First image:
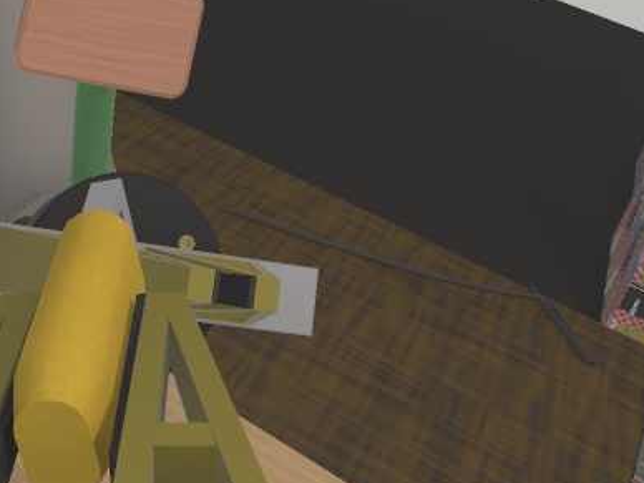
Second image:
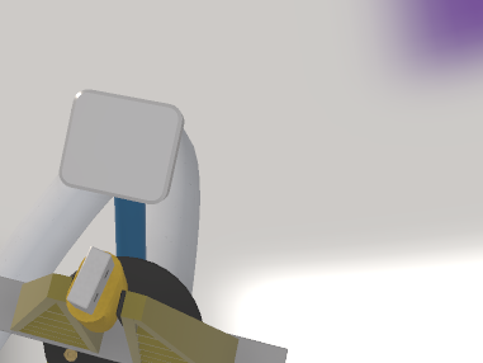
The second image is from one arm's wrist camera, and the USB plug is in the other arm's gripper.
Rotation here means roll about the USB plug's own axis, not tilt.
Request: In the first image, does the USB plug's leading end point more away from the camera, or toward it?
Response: Away
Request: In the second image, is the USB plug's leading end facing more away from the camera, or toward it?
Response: Toward
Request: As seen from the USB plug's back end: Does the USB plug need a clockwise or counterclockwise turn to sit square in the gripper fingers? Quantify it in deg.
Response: Clockwise, 11°
